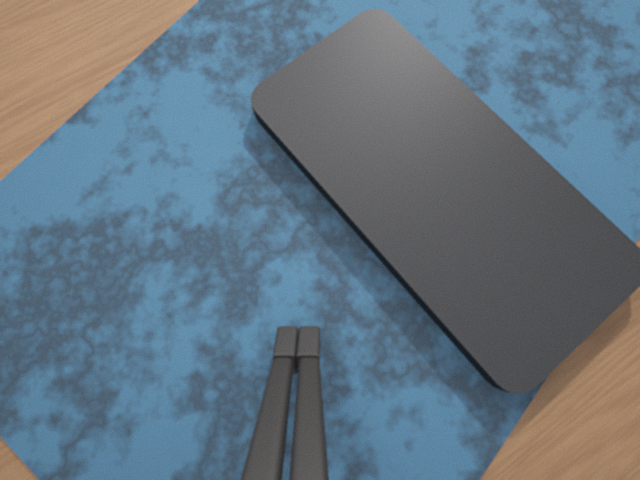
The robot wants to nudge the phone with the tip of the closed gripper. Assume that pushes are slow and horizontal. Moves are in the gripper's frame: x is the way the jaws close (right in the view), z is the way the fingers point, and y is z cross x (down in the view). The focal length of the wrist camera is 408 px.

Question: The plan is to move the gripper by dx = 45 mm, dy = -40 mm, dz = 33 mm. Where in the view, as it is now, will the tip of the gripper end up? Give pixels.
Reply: [414, 201]

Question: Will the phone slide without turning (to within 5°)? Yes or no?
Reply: Yes
